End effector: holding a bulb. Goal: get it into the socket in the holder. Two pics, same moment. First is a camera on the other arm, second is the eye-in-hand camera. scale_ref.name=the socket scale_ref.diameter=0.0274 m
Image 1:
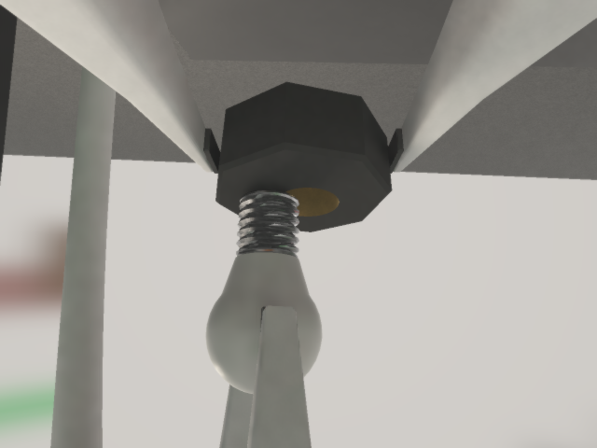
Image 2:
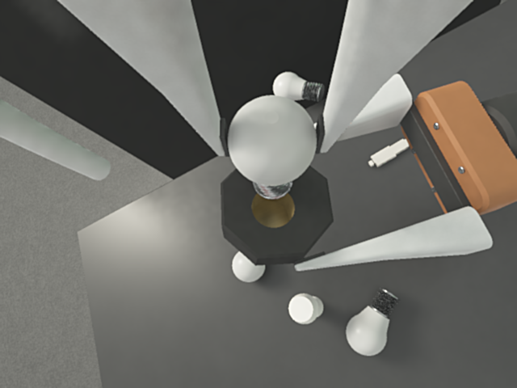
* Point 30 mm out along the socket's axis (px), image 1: (307, 268)
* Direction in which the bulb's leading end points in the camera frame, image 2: [0.04, 0.33, 0.94]
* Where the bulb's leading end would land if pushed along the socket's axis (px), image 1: (269, 197)

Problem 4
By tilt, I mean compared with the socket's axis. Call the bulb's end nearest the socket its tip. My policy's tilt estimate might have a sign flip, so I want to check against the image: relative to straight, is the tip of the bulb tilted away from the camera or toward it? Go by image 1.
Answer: The tip is tilted toward the camera.

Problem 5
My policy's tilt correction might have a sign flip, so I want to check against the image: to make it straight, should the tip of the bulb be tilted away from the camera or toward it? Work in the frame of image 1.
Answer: The tip should be tilted away from the camera.

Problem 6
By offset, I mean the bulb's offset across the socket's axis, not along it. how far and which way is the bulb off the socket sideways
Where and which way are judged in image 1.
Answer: 16.6 mm left

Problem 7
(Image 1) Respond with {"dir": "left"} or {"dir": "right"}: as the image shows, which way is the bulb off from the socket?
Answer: {"dir": "left"}
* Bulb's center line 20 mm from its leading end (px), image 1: (267, 245)
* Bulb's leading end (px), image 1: (269, 200)
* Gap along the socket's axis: 1.6 mm
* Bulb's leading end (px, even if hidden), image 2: (272, 181)
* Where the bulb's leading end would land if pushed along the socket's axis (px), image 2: (272, 182)

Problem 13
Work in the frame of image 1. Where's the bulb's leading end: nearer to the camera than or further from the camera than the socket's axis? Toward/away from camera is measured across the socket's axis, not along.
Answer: Nearer

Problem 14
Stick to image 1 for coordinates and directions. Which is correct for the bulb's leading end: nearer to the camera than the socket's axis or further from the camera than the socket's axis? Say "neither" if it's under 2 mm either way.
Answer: Nearer
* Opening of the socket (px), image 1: (307, 203)

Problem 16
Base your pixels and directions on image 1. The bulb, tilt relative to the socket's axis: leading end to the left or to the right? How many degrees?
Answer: 1 degree left

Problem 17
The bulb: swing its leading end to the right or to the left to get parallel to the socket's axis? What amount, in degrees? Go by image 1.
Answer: 1 degree right
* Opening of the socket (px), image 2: (273, 206)
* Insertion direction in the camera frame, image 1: [0.02, -0.91, 0.41]

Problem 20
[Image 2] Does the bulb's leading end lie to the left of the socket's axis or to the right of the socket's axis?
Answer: Left
